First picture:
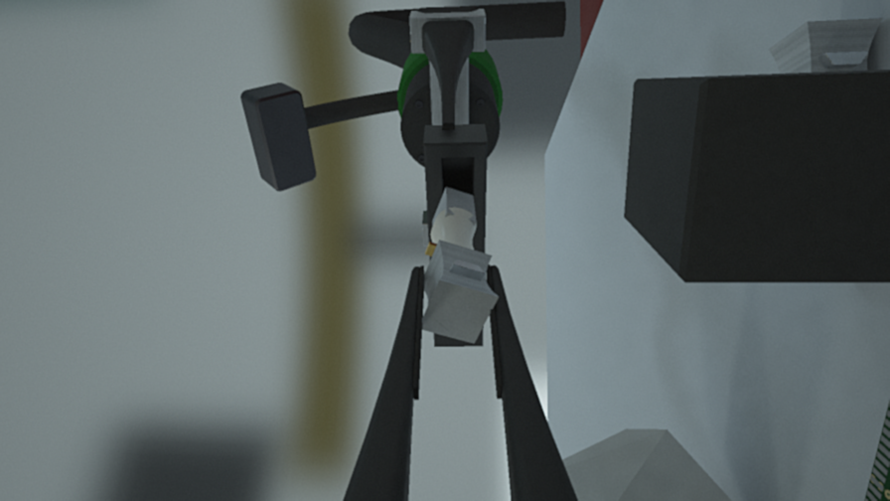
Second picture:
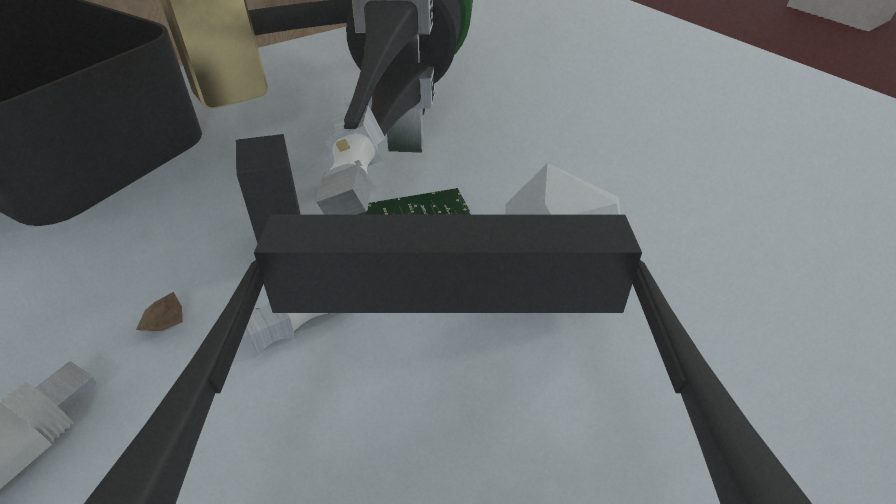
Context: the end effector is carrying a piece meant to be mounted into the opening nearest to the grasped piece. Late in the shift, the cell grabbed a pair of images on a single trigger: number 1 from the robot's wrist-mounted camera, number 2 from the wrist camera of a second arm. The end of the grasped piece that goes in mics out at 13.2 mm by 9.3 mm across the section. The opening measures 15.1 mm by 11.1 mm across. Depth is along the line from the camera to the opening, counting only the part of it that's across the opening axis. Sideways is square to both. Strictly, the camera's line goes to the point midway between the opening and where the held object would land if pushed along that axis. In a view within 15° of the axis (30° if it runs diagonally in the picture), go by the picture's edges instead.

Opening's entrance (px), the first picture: (458, 178)
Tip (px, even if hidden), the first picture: (452, 207)
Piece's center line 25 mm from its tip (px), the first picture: (454, 248)
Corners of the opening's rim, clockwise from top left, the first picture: (441, 158), (474, 157), (473, 196), (442, 197)
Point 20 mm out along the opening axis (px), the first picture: (459, 206)
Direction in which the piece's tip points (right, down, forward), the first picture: [-0.01, -0.55, 0.84]
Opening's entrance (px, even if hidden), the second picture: (325, 245)
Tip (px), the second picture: (341, 206)
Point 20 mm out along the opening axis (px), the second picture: (336, 205)
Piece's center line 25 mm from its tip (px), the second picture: (350, 166)
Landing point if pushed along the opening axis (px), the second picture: (332, 239)
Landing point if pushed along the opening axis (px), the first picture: (452, 184)

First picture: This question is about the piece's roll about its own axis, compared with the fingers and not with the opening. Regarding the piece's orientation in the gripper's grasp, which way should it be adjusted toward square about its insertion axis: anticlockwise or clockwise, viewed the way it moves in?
Anticlockwise

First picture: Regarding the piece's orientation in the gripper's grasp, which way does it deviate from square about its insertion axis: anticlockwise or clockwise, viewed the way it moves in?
Clockwise

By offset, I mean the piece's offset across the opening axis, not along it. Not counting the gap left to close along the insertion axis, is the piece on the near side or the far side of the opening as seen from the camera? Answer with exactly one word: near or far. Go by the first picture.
far

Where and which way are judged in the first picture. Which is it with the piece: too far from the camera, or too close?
Too far from the camera, 2 mm.

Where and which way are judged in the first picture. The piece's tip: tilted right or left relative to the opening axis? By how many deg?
1° left

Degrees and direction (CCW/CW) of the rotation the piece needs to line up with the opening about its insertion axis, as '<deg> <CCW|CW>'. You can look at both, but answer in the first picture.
21 CCW

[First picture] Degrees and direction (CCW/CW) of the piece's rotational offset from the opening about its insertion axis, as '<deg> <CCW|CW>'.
21 CW

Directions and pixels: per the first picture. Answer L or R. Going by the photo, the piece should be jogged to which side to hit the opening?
R

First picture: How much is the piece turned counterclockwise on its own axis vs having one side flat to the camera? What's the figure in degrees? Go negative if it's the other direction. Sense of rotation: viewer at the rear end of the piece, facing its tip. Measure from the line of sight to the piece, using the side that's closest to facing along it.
-23

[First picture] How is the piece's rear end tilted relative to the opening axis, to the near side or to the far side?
Near side

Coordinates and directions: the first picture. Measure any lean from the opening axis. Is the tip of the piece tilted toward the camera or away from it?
away

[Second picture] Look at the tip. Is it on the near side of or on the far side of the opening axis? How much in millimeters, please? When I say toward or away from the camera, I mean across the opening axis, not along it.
3 mm to the near side

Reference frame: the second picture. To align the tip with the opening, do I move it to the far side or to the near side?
Far side

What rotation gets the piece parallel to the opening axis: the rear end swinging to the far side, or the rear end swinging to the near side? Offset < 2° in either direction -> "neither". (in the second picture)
neither
